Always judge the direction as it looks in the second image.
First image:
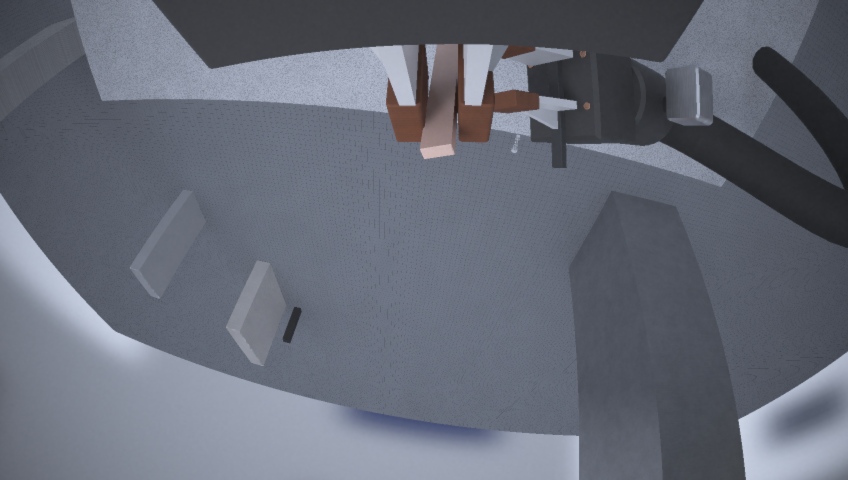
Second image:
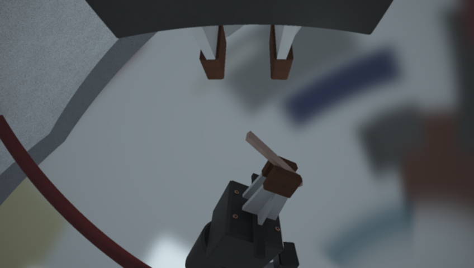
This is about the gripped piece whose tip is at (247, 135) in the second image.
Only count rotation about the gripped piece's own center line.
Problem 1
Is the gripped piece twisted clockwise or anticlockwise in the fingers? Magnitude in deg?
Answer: 14° clockwise
